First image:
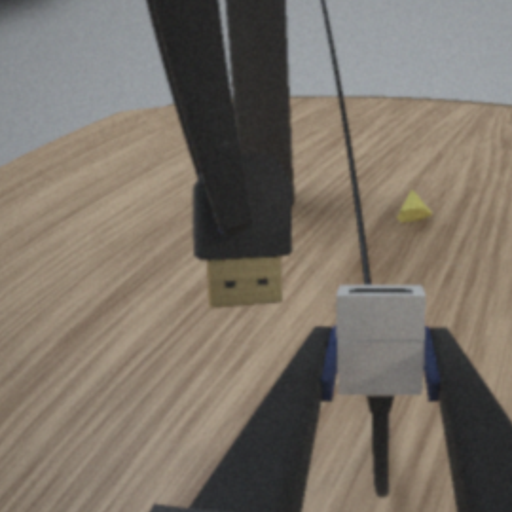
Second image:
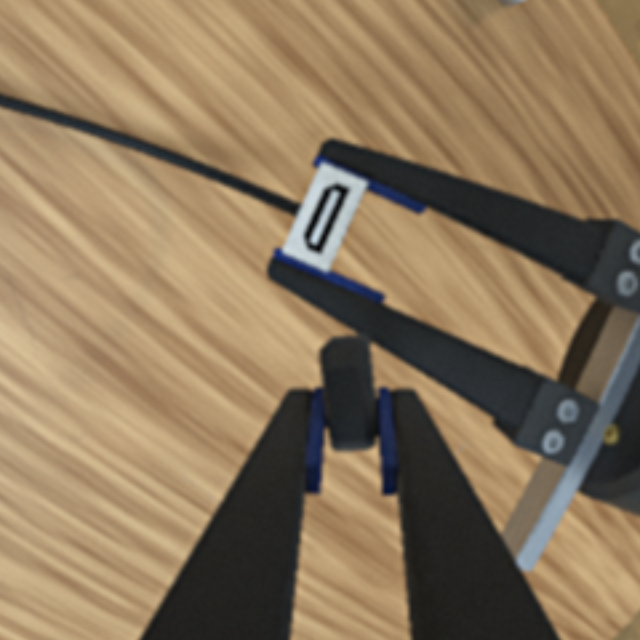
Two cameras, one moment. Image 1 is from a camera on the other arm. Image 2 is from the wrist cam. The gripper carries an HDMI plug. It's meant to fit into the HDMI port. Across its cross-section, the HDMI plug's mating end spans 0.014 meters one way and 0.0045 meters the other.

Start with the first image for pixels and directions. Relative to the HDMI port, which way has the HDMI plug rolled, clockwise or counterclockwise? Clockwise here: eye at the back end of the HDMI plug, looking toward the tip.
Counterclockwise
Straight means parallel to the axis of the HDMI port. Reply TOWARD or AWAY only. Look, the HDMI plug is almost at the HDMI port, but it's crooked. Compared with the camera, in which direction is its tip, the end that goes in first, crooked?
TOWARD
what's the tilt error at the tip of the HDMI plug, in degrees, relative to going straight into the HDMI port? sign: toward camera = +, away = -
+4°
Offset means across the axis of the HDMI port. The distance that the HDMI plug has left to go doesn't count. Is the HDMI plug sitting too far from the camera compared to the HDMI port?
No
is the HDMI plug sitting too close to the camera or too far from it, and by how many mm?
too close to the camera, 14.6 mm
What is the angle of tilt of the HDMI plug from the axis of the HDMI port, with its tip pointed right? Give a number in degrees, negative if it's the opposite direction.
-1
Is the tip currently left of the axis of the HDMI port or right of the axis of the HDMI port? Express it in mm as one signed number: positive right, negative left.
-28.4
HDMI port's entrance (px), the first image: [380, 290]
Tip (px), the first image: [244, 303]
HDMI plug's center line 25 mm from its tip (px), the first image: [241, 172]
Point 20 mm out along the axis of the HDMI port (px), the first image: [381, 200]
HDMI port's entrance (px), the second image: [324, 216]
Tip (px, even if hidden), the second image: [355, 376]
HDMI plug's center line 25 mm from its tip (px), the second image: [346, 400]
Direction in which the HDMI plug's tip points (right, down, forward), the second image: [0.09, -0.11, 0.99]
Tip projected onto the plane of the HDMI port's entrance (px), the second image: [355, 375]
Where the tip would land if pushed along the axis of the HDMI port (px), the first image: [245, 311]
